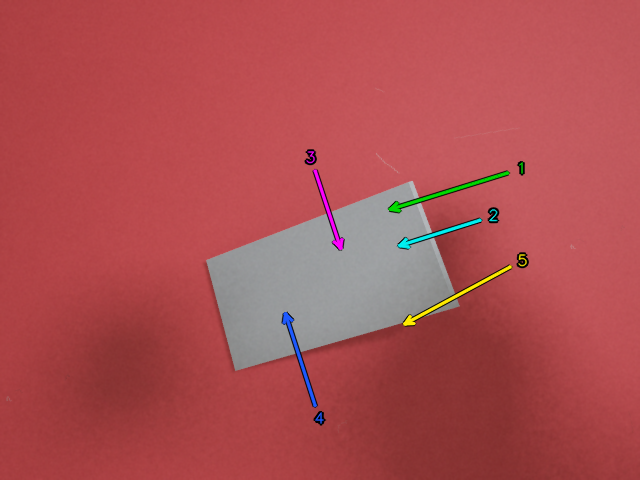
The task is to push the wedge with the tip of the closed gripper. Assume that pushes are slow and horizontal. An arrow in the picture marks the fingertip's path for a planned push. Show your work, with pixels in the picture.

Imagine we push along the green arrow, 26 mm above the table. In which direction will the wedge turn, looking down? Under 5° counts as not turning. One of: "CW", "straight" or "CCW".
Center of mass: [348, 272]
Path: [507, 172] to [390, 209]
Looking along the push, its line passes 22 mm right of the center of mass.
Pushing on the right turns it counterclockwise.
Answer: CCW
